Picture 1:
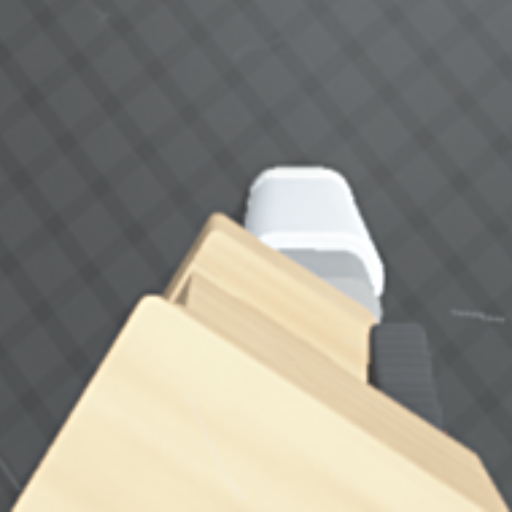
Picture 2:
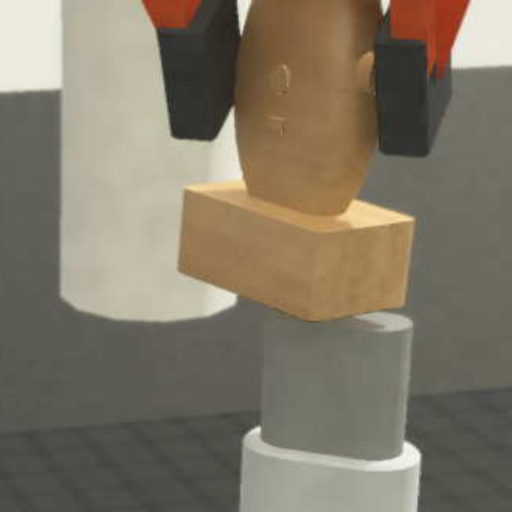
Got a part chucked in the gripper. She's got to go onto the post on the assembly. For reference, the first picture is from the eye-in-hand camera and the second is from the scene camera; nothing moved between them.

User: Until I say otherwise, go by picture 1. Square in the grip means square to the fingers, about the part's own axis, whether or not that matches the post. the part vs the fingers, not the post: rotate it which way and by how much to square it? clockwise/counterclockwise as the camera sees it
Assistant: counterclockwise, 32°

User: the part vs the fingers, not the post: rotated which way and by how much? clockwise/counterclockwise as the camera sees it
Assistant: clockwise, 32°

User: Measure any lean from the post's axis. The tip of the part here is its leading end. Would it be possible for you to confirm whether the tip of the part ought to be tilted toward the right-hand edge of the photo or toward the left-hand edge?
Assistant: It ought to be tilted toward the right-hand edge.

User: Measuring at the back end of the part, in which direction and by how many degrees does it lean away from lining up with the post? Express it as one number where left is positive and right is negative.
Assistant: -3°

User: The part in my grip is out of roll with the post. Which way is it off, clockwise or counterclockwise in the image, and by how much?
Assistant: Clockwise, by 32°.

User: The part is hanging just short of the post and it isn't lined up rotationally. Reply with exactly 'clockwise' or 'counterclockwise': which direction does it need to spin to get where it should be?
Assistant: counterclockwise

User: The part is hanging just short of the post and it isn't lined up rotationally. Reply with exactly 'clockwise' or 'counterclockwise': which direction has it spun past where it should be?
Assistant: clockwise

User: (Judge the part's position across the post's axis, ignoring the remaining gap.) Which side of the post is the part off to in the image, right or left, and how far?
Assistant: Left, 7.2 mm
